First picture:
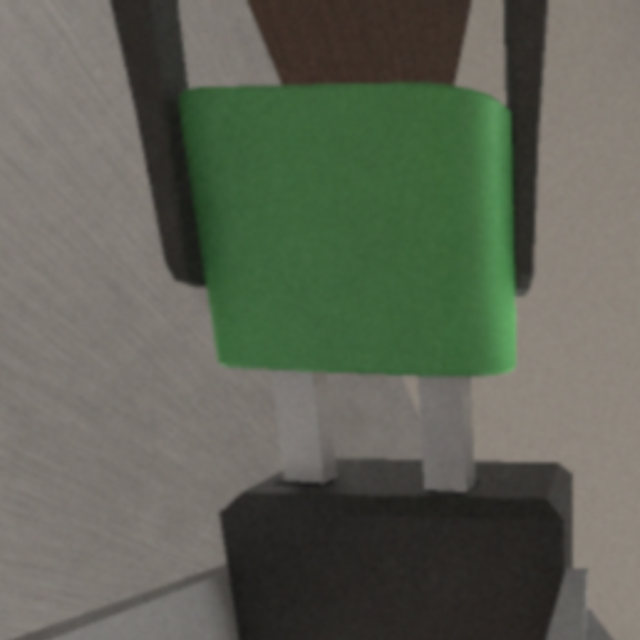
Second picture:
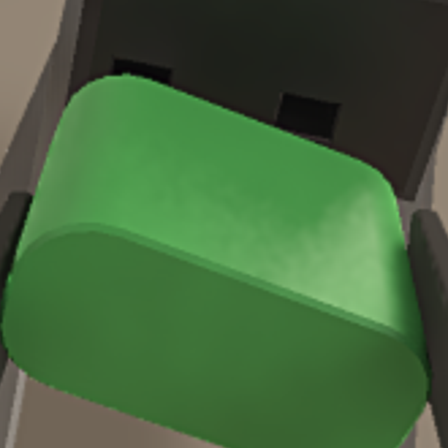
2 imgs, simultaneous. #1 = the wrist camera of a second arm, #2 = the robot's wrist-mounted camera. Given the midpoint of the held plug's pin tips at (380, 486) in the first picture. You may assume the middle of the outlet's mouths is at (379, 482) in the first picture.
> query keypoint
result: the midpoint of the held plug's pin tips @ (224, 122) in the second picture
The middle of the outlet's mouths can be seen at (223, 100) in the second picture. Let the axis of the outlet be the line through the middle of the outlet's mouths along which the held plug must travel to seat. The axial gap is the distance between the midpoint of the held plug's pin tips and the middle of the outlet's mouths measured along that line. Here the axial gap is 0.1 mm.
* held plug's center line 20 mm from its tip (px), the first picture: (368, 346)
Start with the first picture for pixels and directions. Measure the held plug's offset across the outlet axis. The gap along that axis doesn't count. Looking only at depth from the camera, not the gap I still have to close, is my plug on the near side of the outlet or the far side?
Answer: It's on the near side.
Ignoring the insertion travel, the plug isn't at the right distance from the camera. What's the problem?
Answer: It's too close to the camera.
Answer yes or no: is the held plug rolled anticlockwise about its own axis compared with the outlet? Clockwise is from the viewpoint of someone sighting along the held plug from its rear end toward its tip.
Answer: no
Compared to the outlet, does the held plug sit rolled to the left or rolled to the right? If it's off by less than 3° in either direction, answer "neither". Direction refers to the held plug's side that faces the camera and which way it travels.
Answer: left
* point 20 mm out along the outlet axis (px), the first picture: (367, 346)
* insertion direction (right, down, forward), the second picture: [0.07, -0.49, 0.87]
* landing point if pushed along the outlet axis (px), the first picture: (380, 487)
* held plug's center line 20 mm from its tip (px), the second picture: (221, 200)
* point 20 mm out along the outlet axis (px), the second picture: (219, 176)
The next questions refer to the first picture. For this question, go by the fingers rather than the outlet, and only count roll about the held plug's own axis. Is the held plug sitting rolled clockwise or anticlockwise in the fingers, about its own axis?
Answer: clockwise
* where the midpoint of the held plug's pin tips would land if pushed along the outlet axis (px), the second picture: (225, 121)
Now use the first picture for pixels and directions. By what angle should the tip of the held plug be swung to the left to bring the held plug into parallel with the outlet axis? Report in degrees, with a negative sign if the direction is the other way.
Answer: 0
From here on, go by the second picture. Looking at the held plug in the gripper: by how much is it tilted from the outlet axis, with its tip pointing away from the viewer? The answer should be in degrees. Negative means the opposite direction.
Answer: 0
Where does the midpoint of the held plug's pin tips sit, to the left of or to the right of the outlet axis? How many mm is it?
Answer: 0 mm
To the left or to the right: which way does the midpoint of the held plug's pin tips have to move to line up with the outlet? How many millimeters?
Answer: 0 mm
